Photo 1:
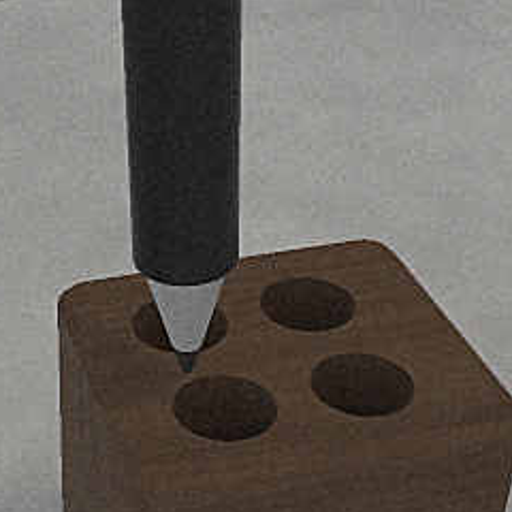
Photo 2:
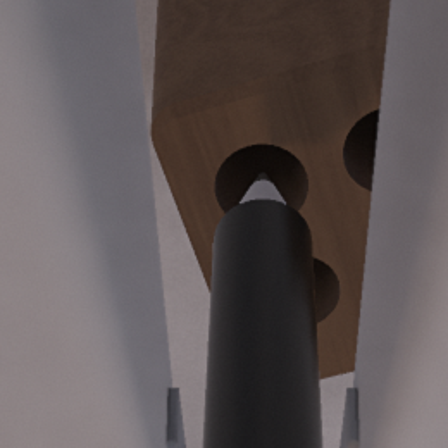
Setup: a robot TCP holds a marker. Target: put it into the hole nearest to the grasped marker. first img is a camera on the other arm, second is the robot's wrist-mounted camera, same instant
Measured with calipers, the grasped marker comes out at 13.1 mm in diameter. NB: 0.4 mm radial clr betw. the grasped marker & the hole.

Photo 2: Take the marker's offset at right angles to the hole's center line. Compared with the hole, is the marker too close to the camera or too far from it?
Too close
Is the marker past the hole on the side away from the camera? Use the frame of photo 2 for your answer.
No
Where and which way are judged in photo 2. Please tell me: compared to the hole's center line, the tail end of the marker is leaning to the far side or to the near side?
Near side
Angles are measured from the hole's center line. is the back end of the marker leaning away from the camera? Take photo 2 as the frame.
no
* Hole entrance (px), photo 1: (224, 407)
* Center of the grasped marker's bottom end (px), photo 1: (187, 369)
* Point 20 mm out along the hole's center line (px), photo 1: (232, 284)
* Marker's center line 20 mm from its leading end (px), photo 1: (185, 245)
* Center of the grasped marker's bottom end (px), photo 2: (262, 177)
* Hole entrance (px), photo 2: (261, 186)
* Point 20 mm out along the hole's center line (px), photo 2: (266, 262)
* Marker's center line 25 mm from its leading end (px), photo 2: (262, 269)
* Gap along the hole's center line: 6.2 mm
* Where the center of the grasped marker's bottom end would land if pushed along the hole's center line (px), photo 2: (261, 155)
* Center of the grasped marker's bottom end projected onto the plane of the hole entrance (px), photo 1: (185, 406)
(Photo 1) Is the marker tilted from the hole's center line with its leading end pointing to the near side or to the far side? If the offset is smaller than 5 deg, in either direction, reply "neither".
neither
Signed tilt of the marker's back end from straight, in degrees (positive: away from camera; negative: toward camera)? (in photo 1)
-2.1°
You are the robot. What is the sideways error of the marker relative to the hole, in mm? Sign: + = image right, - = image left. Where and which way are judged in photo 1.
-5.2 mm
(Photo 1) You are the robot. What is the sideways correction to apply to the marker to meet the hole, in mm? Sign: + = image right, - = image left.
+5.2 mm
